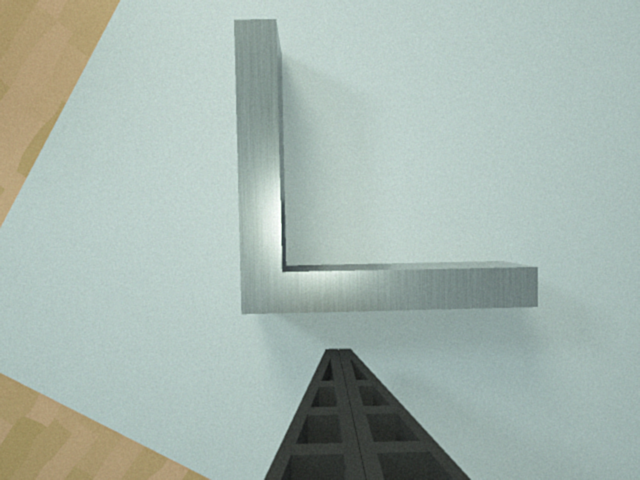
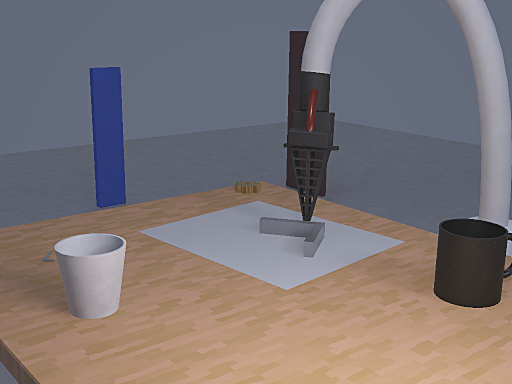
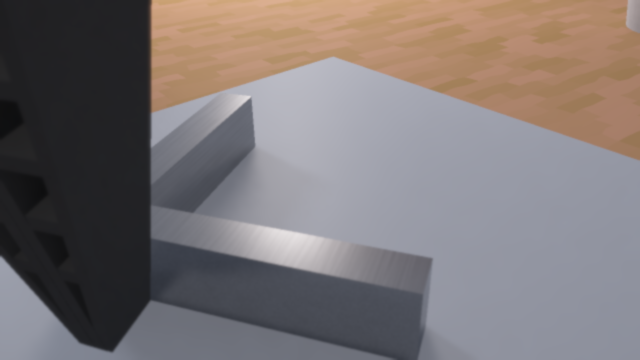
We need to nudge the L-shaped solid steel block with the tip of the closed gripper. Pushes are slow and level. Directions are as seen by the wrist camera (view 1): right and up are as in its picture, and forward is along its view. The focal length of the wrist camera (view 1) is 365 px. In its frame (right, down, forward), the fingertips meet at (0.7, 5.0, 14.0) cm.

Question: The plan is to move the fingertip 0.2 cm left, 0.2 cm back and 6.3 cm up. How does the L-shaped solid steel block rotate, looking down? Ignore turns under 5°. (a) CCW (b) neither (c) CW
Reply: b

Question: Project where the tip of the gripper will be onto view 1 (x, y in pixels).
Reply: (333, 204)

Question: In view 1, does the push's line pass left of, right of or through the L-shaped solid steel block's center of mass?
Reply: Through it

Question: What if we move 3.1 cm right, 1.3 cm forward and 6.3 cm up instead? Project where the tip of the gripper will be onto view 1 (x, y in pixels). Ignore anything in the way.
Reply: (410, 207)

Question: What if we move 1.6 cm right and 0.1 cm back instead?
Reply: (379, 370)

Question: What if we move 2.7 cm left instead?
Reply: (268, 369)
